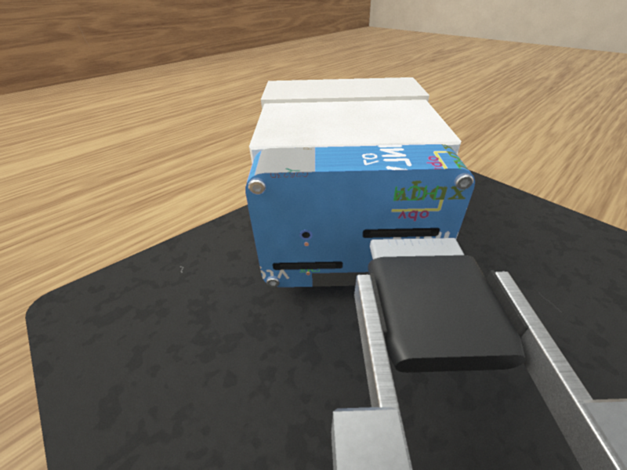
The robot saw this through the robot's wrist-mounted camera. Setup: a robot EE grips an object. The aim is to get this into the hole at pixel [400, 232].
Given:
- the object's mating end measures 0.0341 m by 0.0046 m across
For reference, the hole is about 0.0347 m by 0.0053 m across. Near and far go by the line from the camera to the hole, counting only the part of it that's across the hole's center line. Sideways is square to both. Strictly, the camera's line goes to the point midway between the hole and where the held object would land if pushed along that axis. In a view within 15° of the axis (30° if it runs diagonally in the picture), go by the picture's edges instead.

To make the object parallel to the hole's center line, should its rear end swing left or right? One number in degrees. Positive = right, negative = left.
-1

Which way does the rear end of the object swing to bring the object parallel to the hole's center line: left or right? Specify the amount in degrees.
1 degree left

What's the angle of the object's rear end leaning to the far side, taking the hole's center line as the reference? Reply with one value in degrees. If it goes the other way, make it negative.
+1

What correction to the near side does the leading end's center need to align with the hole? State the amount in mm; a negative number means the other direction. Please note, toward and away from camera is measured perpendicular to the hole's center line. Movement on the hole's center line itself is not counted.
-6.6

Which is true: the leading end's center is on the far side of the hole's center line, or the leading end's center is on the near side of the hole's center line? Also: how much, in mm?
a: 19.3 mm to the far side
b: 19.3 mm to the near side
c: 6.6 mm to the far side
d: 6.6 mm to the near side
d

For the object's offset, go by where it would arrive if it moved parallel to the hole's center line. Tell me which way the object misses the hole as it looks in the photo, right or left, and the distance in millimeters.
Right, 3.2 millimeters

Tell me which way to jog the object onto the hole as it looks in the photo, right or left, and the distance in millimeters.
Left, 3.2 millimeters
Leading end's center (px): [412, 242]
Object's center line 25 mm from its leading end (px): [431, 292]
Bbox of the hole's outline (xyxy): [362, 227, 440, 238]
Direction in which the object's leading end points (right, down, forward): [-0.03, -0.65, 0.76]
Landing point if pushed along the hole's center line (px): [404, 220]
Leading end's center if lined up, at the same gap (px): [408, 255]
